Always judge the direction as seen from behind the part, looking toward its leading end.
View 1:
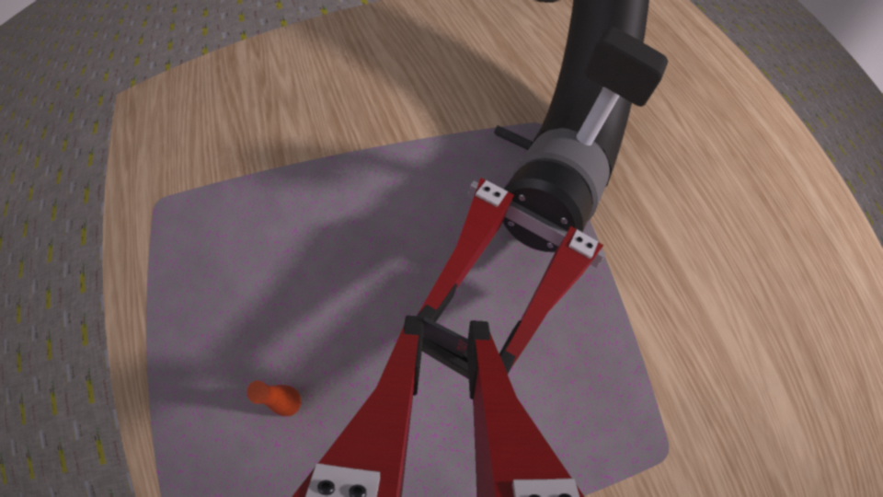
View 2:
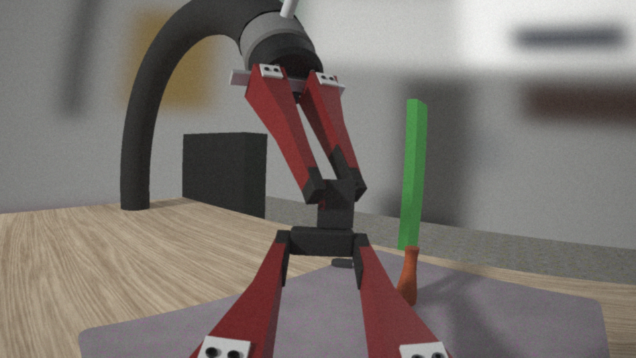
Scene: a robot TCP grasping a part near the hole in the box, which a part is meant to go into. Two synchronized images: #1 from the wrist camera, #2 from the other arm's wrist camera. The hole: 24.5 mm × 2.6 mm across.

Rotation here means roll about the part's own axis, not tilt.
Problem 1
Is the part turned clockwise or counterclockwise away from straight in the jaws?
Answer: Clockwise

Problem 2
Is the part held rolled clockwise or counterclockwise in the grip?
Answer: Clockwise
